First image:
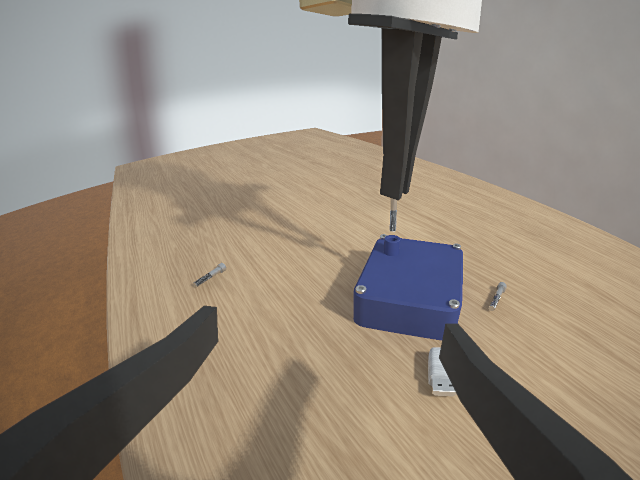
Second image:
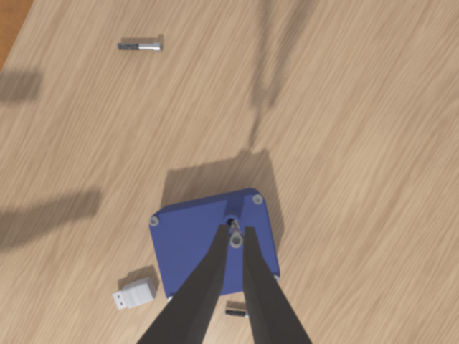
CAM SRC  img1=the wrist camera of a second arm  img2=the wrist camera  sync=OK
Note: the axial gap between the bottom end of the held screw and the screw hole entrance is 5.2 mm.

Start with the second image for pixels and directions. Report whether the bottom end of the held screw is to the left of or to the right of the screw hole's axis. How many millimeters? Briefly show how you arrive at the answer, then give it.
Tip at (235, 223), screw hole at (231, 223)
Gap along the axis ≈ 5.2 mm
Pushed straight in, it lands at (235, 221)
Its miss has a component of 3.9 px to the right
Scale that way ≈ 1.51 px/mm
Offset = 3.9 / 1.51 = 2.6 mm
Answer: right, 2.6 mm
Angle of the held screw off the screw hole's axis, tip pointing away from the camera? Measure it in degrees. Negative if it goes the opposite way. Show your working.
Tip at (235, 223)
30 mm back along its center line: (236, 238)
If it were straight, that would be at (235, 239)
The difference has a component of 1.0 px nearer to the camera
At about 1.9 px/mm, that's 1.0 / 1.9 = 0.5 mm
Its rear end leans asin(0.5 / 30) = 1° that way, so its tip points further from the camera
Answer: 1
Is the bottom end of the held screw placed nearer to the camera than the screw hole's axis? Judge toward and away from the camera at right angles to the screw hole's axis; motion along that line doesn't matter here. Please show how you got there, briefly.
The second image: tip at (235, 223), screw hole at (231, 223)
The first image: tip at (392, 230), screw hole at (392, 238)
Let g be the gap along the axis, d the offset away from the second image's camera, and s the offset to the right in the second image
s ≈ 2.5 mm
In the second image it looks 0.3 mm out along the axis: 0.26 g + 0.96 d - 0.03 s = 0.3
In the first image it looks 5.9 mm out along the axis: 0.89 g - 0.16 d + 0.43 s = 5.9
Solving: g = 5.2 mm, d = -1.0 mm
Answer: yes
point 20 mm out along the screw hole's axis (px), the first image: (393, 213)
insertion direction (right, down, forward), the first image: [0.04, 0.88, 0.47]
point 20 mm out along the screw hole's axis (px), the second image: (231, 232)
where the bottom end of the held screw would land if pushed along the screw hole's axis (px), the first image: (392, 236)
